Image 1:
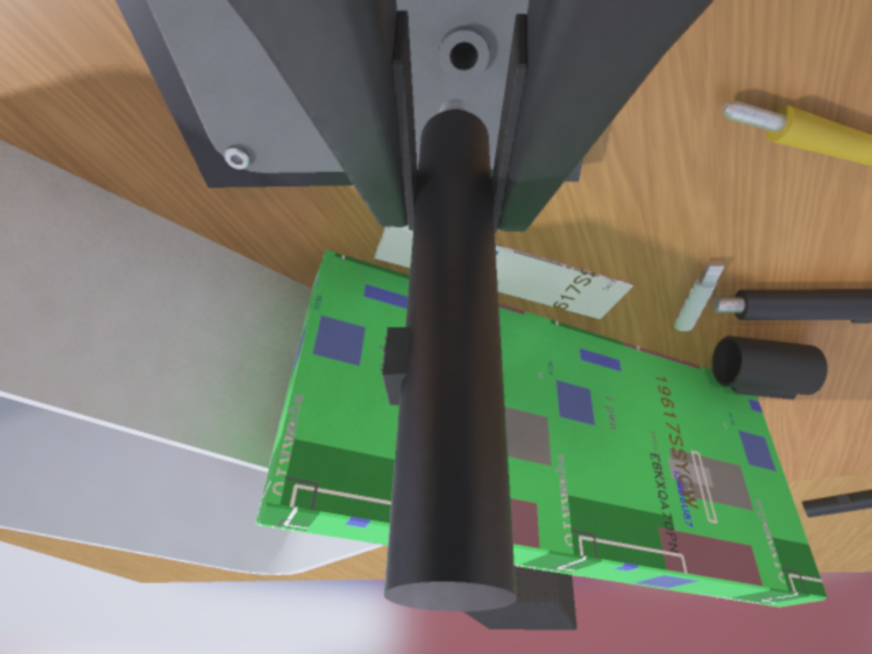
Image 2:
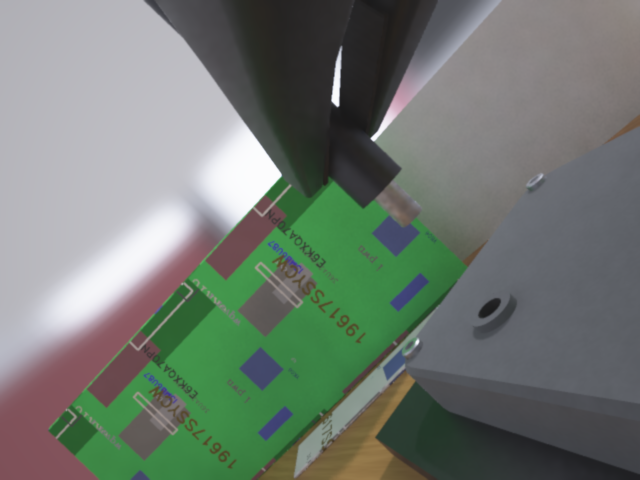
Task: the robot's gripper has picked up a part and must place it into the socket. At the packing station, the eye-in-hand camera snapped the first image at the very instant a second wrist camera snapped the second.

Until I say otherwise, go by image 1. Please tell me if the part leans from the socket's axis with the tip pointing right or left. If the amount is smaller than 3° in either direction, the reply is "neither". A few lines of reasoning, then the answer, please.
Tip at [455, 113]
50 mm back along its center line: [452, 407]
If it were straight, that would be at [440, 415]
The difference has a component of 11.0 px right
At about 10.83 px/mm, that's 11.0 / 10.83 = 1.0 mm
Its tail end leans asin(1.0 / 50) = 1° that way, so its tip points left
Answer: neither
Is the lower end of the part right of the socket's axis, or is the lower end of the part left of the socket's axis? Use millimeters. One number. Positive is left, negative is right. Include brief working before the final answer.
Tip at [455, 113], socket at [463, 56]
Gap along the axis ≈ 21.5 mm
Pushed straight in, it lands at [458, 42]
Its miss has a component of 6.1 px left
Scale that way ≈ 5.73 px/mm
Offset = 6.1 / 5.73 = 1.1 mm
Answer: 1.1
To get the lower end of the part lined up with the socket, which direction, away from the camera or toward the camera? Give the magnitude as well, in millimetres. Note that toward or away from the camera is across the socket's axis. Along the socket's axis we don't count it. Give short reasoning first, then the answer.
Image 1: tip at [455, 113], socket at [463, 56]
Image 2: tip at [412, 218], socket at [489, 308]
Let g be the gap along the axis, d the offset away from image 1's camera, and s the offset to the right in image 1
s ≈ -1.1 mm
In image 1 it looks 7.5 mm out along the axis: 0.45 g + 0.89 d + 0.01 s = 7.5
In image 2 it looks 19.1 mm out along the axis: 0.92 g + 0.36 d - 0.17 s = 19.1
Solving: g = 21.5 mm, d = -2.4 mm
Answer: away, 2.4 mm
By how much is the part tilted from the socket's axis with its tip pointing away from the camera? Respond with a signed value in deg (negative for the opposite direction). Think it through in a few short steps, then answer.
Tip at [455, 113]
50 mm back along its center line: [452, 407]
If it were straight, that would be at [440, 415]
The difference has a component of 8.2 px toward the camera
At about 5.07 px/mm, that's 8.2 / 5.07 = 1.6 mm
Its tail end leans asin(1.6 / 50) = 2° that way, so its tip points away from the camera
Answer: 2
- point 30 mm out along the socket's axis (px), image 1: [460, 161]
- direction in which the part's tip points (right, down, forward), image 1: [0.03, -0.79, 0.62]
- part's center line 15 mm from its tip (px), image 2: [350, 158]
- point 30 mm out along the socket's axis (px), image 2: [369, 192]
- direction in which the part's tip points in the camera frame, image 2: [0.73, 0.68, 0.04]
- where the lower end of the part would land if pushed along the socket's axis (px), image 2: [500, 303]
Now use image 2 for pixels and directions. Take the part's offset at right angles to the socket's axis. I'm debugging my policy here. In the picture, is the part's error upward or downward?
Upward
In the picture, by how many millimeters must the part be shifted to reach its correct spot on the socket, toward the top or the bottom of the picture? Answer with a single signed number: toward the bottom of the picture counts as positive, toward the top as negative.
+2.0 mm
